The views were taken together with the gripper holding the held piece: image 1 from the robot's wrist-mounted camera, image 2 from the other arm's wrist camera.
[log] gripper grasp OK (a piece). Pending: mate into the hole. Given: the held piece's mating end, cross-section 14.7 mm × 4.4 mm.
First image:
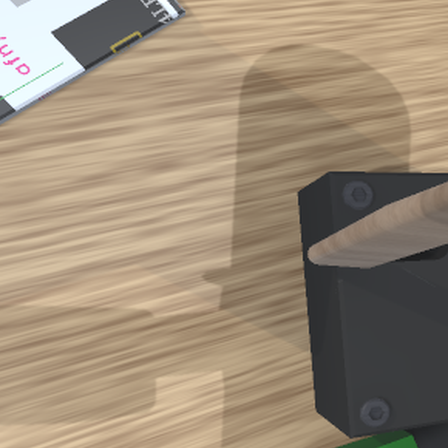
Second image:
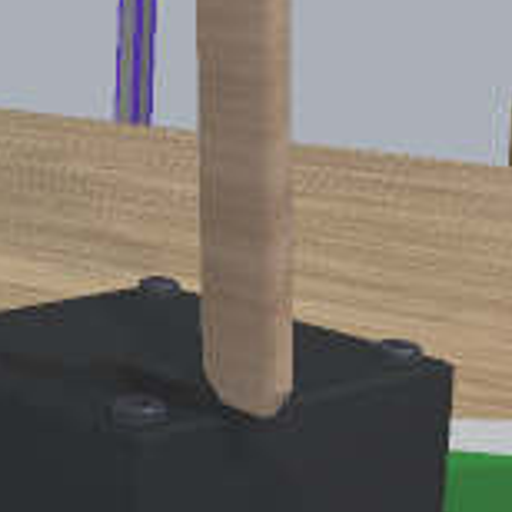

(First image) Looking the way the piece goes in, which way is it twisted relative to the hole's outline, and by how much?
Clockwise, 7°
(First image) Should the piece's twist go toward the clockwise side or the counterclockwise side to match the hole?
counterclockwise
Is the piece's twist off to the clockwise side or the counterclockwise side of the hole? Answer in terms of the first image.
clockwise
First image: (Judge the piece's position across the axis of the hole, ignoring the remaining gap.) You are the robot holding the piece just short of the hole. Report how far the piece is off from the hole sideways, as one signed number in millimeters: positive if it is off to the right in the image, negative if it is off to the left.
-17.0 mm
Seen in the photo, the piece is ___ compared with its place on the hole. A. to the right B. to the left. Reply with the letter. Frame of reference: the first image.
B
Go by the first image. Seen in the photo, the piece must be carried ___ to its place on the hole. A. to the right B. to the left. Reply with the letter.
A
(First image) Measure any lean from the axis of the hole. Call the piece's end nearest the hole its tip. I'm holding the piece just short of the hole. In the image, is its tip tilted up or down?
Down
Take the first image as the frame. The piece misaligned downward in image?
Yes
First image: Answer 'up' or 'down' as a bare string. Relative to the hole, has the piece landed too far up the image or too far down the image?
down
